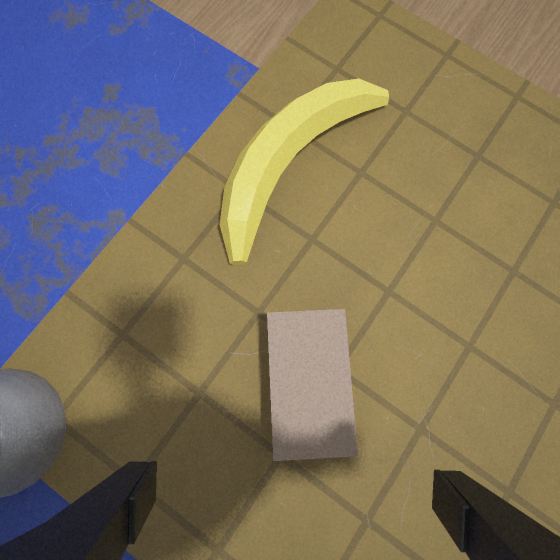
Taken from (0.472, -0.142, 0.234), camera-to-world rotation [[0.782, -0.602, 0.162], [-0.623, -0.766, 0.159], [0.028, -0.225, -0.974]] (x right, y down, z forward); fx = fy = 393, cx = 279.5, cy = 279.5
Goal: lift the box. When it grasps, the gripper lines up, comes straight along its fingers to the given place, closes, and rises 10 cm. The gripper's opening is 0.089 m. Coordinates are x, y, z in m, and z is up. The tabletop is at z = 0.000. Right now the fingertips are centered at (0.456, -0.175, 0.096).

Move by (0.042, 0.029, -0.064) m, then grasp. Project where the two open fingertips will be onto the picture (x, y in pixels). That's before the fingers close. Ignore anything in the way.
(227, 340) and (400, 347)

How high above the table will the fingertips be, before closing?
0.031 m

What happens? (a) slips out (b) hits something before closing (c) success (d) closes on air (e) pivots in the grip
d

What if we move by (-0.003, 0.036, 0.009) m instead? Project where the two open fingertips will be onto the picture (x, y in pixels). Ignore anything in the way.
(74, 397) and (359, 406)

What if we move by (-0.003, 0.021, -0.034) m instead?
(143, 420) and (359, 426)
